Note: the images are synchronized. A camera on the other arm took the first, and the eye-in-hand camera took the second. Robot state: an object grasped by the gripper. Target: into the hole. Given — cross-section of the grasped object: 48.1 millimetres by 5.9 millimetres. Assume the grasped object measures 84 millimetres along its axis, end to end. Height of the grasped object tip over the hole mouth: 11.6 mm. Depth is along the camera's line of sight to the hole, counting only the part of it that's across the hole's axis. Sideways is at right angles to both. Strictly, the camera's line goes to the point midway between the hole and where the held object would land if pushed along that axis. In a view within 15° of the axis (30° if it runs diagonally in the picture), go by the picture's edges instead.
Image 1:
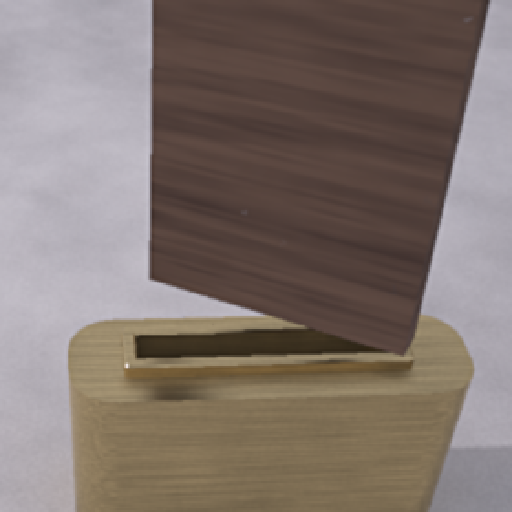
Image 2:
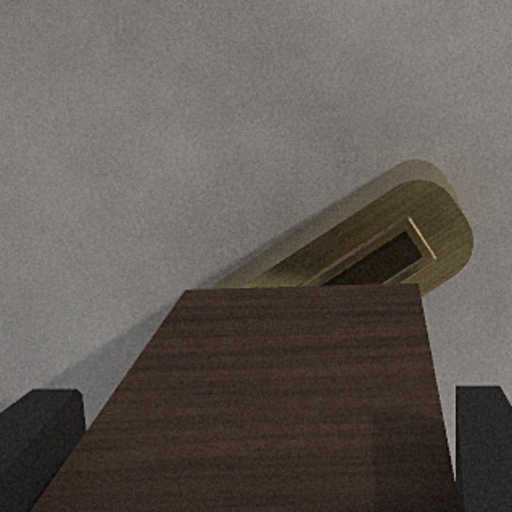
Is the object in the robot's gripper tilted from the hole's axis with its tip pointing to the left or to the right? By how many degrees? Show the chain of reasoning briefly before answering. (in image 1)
Tip at [276, 308]
30 mm back along its center line: [294, 146]
If it were straight, that would be at [298, 151]
The difference has a component of 3.7 px to the left
At about 6.47 px/mm, that's 3.7 / 6.47 = 0.6 mm
Its back end leans asin(0.6 / 30) = 1° that way, so its tip points to the right
Answer: Right, 1 degree
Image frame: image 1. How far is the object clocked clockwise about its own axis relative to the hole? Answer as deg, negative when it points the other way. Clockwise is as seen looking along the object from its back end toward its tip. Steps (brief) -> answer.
Across its tip, its midline runs from [156, 272] to [408, 348]
Matched to the hole, that would run from [140, 312] to [410, 305]
So it's rolled about 33° clockwise
Answer: 33
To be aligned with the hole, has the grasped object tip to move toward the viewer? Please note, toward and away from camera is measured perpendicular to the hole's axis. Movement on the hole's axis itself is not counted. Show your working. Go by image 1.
Image 1: tip at [276, 308], hole at [267, 342]
Image 2: tip at [303, 299], hole at [321, 304]
Let g be the gap along the axis, d the offset away from image 1's camera, and s the offset to the right in image 1
s ≈ 0.9 mm
In image 1 it looks 6.0 mm out along the axis: 0.79 g + 0.62 d = 6.0
In image 2 it looks -3.9 mm across the axis (right is positive): 0.62 d - 0.79 s = -3.9
Solving: g = 11.6 mm, d = -5.1 mm
Answer: No
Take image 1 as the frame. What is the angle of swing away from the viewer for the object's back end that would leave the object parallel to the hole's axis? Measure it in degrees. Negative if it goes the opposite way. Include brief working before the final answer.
Tip at [276, 308]
30 mm back along its center line: [294, 146]
If it were straight, that would be at [298, 151]
The difference has a component of 5.4 px away from the viewer
At about 3.09 px/mm, that's 5.4 / 3.09 = 1.7 mm
Its back end leans asin(1.7 / 30) = 3° that way, so its tip points toward the viewer
Answer: -3
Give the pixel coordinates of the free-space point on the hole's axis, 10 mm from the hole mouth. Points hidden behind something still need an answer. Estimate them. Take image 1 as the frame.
[272, 298]
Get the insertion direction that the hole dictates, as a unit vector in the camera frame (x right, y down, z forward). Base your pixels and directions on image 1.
[-0.03, 0.71, 0.70]
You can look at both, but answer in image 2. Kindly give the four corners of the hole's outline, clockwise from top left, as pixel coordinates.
[220, 351], [405, 230], [422, 257], [238, 377]
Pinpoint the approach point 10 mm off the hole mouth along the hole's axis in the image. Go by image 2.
[317, 318]
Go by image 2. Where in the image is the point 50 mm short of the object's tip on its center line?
[275, 414]
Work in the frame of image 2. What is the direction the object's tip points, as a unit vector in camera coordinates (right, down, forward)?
[-0.07, -0.12, 0.99]
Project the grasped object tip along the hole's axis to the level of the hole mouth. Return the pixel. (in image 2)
[309, 284]
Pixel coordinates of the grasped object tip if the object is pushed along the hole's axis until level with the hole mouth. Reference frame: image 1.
[269, 360]
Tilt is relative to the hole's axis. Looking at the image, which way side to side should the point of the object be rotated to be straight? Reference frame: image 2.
Right
